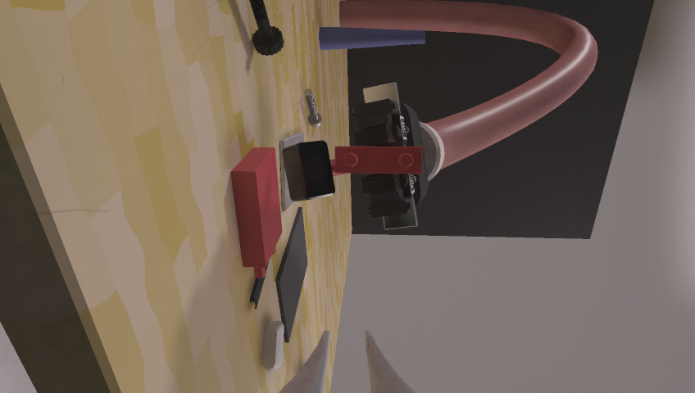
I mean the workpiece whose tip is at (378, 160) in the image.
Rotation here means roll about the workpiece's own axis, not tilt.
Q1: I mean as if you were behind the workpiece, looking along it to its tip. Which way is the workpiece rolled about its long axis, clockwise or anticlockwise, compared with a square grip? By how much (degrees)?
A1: anticlockwise, 10°
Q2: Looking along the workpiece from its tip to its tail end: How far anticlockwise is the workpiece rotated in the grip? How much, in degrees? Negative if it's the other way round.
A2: -10
